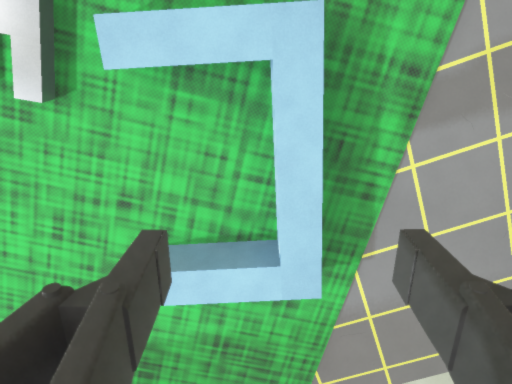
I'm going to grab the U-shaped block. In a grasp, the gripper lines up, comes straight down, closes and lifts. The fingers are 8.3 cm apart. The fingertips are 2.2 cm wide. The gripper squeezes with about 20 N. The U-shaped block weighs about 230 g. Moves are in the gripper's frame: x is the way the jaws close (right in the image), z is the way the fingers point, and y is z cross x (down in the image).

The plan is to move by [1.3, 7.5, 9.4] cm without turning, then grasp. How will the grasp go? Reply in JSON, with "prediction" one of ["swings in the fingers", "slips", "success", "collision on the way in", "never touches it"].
{"prediction": "collision on the way in"}
